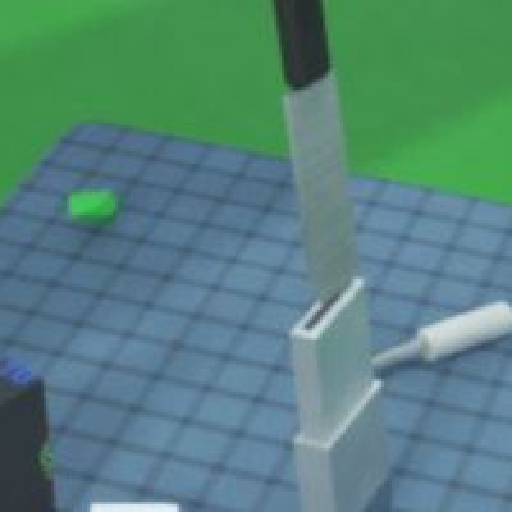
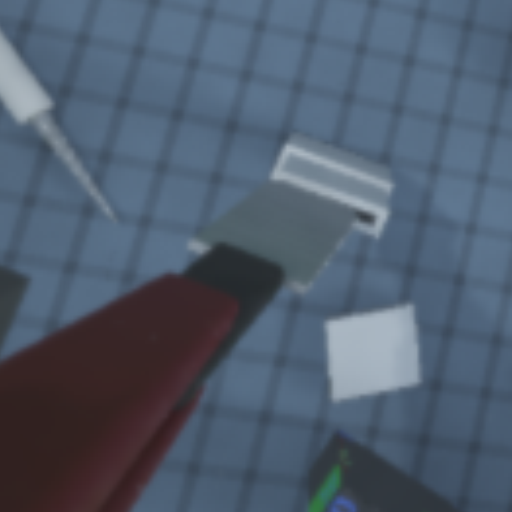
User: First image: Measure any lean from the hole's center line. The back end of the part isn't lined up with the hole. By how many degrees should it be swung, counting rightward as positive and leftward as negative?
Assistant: +2°
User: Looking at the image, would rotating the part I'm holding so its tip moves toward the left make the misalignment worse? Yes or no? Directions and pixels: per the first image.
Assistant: No
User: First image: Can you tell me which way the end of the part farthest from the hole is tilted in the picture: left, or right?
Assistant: Left
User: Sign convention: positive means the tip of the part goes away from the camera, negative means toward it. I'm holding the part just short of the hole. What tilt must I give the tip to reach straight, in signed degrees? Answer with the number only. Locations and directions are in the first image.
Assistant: 12
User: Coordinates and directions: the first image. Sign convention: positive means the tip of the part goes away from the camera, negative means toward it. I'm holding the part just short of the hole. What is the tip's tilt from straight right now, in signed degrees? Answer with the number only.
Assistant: -12
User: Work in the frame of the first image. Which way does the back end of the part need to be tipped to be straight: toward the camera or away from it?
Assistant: The back end needs to be tipped toward the camera.
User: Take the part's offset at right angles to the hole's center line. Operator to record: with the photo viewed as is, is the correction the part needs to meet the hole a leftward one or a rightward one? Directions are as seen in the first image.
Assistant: Leftward
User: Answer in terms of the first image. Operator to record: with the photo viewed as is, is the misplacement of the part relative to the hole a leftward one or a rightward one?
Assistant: Rightward
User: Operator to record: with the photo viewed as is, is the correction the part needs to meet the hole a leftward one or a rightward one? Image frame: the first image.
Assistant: Leftward
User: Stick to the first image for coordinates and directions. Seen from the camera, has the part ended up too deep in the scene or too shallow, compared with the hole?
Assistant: Too deep
